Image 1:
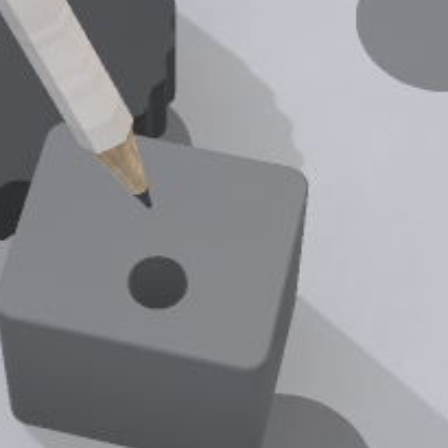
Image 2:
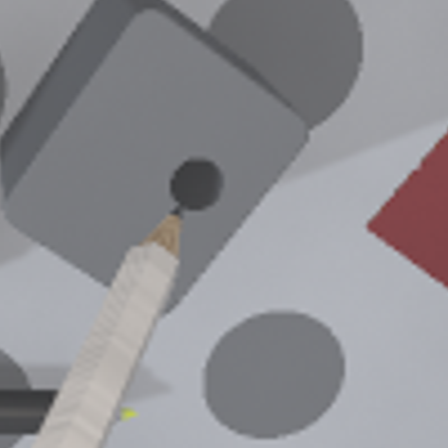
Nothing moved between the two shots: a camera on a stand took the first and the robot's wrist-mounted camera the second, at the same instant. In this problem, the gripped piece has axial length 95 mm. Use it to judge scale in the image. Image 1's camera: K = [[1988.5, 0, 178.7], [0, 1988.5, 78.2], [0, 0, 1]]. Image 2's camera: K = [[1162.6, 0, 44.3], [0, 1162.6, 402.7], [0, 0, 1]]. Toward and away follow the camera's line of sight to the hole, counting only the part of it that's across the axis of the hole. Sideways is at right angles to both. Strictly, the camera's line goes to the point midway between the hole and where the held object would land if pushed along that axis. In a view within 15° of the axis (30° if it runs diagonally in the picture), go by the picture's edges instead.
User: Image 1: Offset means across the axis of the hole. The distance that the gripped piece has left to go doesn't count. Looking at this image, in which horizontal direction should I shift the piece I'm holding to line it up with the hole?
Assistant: To the right.

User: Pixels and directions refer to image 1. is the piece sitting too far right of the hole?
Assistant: no
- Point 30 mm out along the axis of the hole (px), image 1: [156, 161]
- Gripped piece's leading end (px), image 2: [179, 207]

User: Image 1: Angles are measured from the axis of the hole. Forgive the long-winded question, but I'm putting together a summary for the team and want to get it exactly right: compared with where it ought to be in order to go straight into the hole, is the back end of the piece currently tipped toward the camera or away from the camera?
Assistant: Away

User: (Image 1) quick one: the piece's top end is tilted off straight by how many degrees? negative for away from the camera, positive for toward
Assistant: -17°
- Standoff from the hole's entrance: 12.0 mm
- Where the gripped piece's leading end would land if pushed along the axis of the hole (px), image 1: [150, 252]
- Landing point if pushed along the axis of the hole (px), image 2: [166, 180]
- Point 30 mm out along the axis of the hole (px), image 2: [240, 260]
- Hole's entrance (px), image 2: [196, 184]

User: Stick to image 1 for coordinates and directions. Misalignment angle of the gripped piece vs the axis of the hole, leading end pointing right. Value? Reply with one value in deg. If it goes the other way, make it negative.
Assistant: 23

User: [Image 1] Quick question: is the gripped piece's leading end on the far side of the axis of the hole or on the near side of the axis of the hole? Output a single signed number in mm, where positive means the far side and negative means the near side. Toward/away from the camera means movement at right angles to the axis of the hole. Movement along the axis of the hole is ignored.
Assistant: 4.5
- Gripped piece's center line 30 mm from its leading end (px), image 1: [49, 34]
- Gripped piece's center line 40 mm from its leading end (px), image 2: [88, 404]
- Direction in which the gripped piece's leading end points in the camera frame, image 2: [0.33, -0.66, 0.67]
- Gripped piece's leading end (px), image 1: [149, 206]
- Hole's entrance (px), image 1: [157, 282]

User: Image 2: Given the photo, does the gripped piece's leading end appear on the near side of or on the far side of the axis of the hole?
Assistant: Near side
